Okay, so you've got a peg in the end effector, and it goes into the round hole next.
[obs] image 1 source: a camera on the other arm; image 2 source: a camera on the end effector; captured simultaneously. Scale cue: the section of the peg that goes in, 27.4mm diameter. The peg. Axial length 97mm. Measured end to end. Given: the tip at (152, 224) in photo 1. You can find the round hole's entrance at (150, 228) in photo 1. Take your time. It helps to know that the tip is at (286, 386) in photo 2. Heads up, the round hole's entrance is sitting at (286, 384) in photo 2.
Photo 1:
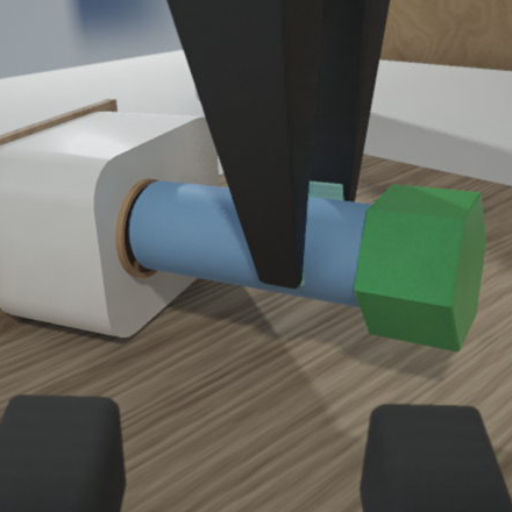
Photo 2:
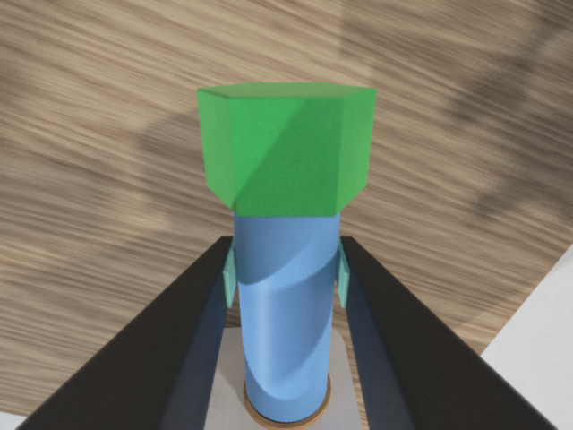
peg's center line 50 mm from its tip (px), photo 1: (298, 245)
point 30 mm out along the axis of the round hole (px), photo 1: (236, 239)
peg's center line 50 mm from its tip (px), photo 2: (286, 265)
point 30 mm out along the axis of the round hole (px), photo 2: (279, 318)
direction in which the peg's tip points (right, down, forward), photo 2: [0.00, 0.90, 0.43]
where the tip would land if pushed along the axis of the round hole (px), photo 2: (286, 388)
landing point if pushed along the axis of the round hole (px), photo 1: (149, 223)
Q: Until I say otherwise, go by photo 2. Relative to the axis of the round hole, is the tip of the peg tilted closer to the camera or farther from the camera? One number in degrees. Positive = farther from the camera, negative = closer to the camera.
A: 1
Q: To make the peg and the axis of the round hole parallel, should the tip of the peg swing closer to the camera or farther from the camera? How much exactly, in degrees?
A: closer, 1°
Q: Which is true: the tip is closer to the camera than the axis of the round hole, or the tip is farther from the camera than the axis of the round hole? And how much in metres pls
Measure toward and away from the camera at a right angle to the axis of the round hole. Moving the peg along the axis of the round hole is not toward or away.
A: closer, 0.002 m
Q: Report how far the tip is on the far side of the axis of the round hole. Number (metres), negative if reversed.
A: -0.002
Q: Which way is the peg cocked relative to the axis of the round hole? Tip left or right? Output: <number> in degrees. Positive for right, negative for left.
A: -4
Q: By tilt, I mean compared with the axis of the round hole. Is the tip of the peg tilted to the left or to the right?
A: The tip is tilted to the left.
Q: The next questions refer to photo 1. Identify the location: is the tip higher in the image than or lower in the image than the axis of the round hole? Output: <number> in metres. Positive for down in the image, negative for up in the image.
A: -0.001
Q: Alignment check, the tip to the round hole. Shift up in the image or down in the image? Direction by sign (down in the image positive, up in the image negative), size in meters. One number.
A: 0.001
